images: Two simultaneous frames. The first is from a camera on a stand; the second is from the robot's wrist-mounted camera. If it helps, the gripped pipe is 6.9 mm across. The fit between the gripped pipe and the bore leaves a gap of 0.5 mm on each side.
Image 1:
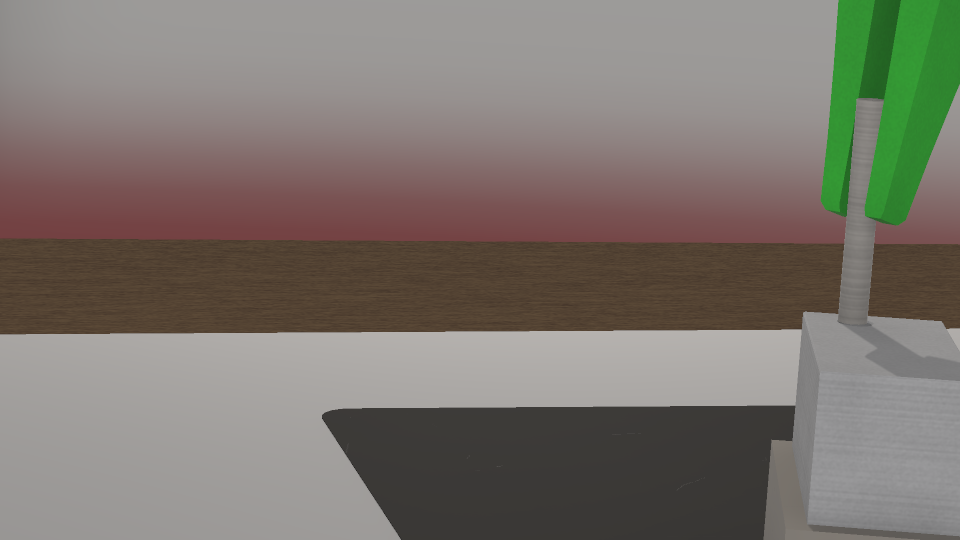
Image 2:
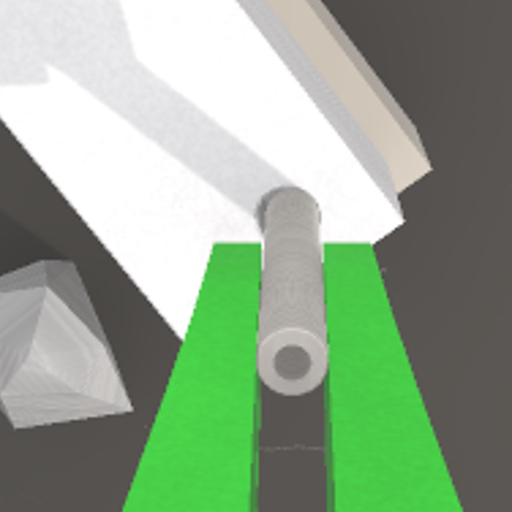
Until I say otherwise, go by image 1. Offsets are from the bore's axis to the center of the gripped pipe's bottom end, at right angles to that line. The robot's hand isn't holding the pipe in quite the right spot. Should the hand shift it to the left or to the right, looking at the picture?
It should shift it to the right.
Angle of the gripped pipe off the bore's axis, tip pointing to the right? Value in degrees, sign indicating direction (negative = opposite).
0.0
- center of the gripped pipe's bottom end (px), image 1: (852, 321)
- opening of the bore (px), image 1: (855, 322)
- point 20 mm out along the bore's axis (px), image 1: (862, 239)
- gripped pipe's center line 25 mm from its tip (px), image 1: (861, 217)
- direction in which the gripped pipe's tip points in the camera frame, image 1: [-0.05, 0.98, 0.18]
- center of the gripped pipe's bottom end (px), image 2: (292, 215)
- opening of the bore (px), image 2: (287, 218)
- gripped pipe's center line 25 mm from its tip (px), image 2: (292, 273)
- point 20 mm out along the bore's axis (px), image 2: (287, 263)
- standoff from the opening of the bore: 0.1 mm
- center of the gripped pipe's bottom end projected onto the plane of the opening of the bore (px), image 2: (292, 214)
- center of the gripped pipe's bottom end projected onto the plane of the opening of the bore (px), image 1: (852, 322)
